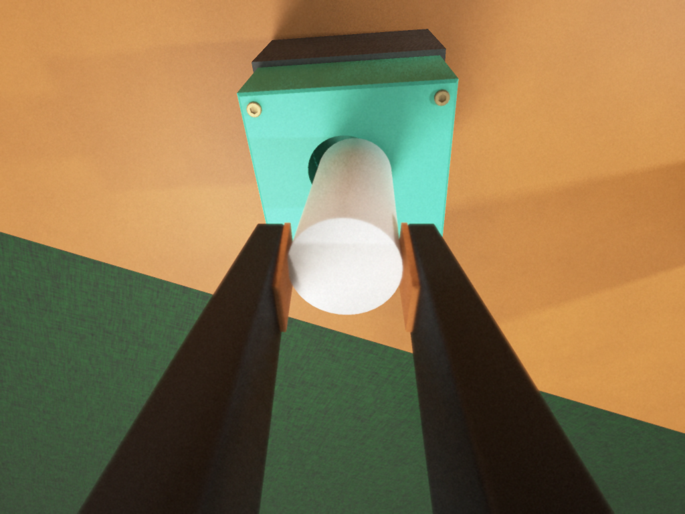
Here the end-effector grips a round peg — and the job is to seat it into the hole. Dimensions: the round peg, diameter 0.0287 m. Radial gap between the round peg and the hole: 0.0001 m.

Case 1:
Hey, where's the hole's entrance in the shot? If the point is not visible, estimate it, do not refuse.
(344, 171)
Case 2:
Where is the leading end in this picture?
(354, 175)
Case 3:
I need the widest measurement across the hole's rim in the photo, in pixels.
73
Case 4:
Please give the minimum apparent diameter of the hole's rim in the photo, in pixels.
67
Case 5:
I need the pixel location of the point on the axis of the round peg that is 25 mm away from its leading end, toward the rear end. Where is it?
(351, 201)
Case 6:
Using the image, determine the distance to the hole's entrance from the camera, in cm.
16.1 cm
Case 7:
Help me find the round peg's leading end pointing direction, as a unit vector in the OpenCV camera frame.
[0.06, -0.54, 0.84]
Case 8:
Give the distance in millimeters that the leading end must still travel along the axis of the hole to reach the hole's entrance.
3.2 mm
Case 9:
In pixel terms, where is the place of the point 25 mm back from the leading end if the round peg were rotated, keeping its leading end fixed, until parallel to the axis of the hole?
(354, 208)
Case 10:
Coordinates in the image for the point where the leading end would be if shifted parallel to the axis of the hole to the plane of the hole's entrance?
(354, 171)
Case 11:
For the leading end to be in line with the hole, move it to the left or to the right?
Left
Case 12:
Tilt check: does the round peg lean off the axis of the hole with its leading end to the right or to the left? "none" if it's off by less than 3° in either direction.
none
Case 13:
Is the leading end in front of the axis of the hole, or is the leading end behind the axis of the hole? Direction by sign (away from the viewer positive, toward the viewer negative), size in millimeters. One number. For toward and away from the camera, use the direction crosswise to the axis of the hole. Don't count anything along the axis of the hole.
0.1
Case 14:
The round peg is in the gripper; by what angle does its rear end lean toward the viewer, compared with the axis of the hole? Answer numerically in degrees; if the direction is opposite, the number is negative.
5
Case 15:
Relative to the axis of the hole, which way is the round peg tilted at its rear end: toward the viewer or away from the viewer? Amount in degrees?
5° toward
